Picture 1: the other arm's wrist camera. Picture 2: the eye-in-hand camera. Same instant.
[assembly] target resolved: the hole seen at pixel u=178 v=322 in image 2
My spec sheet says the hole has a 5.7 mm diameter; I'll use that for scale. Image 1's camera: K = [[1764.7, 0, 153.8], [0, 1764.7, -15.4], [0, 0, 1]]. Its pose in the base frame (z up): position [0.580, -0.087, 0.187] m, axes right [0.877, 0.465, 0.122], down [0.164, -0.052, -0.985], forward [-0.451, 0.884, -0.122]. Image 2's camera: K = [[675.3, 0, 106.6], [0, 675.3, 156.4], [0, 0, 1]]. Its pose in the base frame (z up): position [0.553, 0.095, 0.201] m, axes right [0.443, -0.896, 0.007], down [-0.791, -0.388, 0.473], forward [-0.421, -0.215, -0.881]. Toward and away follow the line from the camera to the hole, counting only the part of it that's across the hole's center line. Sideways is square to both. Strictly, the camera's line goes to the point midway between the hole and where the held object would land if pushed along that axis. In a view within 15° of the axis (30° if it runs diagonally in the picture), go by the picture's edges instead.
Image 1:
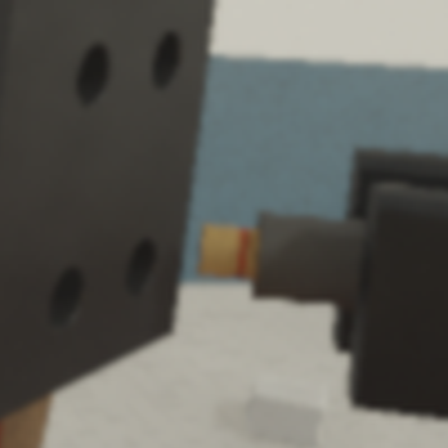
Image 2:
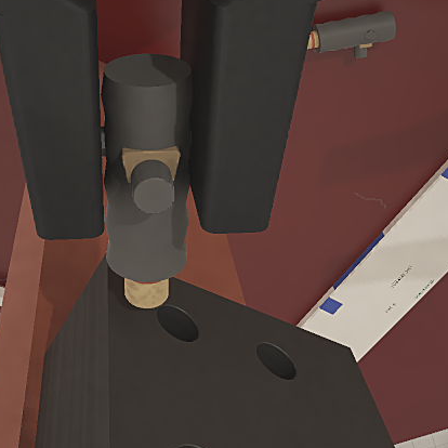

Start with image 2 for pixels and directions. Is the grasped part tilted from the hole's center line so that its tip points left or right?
right
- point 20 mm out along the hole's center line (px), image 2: [268, 195]
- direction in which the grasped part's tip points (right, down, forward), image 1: [-0.99, -0.10, -0.01]
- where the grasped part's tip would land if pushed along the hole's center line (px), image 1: [171, 241]
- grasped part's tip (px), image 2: [146, 294]
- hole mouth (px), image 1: [141, 267]
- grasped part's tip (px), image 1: [200, 249]
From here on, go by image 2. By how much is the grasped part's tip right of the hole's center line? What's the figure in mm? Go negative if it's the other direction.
-5
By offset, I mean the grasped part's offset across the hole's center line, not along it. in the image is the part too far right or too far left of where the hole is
too far left
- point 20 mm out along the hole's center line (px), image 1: [332, 319]
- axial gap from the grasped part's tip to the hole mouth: 3 mm
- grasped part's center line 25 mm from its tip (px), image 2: [147, 95]
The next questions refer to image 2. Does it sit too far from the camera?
No.
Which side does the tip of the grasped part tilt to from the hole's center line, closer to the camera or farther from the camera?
farther
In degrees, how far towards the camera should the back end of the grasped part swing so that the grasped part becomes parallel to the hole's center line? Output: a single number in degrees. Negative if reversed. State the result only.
-14
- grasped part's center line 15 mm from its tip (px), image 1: [351, 264]
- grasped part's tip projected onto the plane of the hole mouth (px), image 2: [133, 313]
